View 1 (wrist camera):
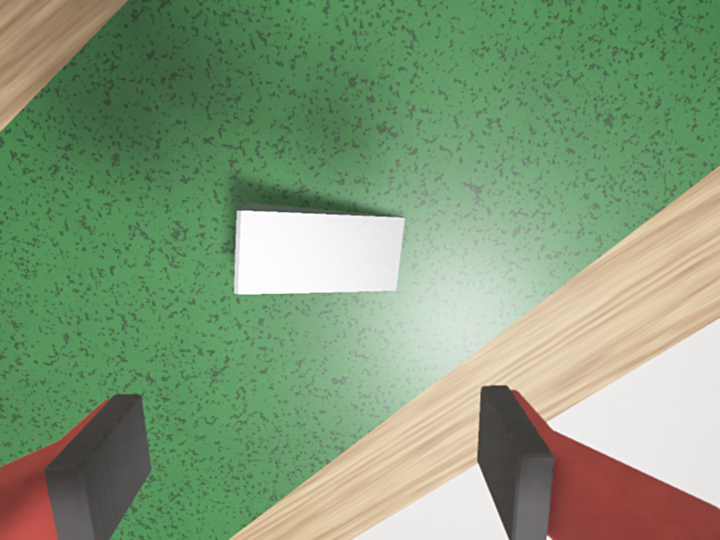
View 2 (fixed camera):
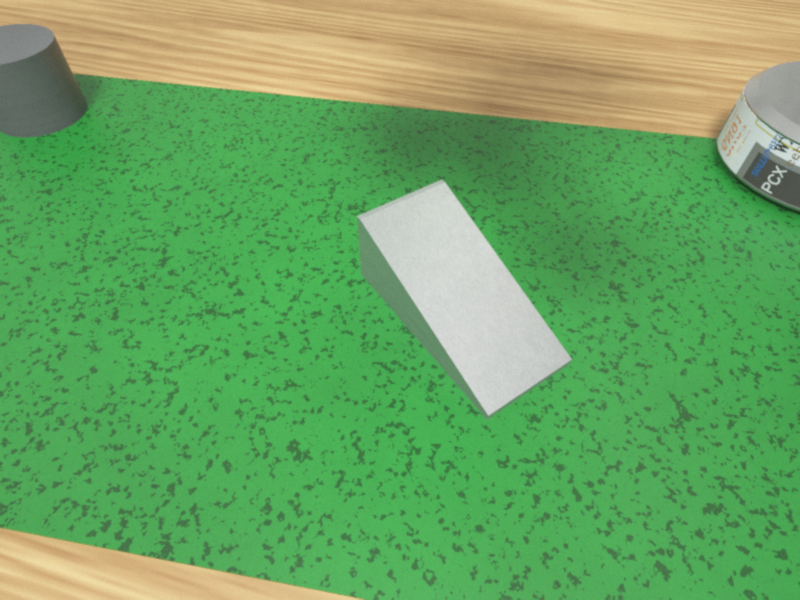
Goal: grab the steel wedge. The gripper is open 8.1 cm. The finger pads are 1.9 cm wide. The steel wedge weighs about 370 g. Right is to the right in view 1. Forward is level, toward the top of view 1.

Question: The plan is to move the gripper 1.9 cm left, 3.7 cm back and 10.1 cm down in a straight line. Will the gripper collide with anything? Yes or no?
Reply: No
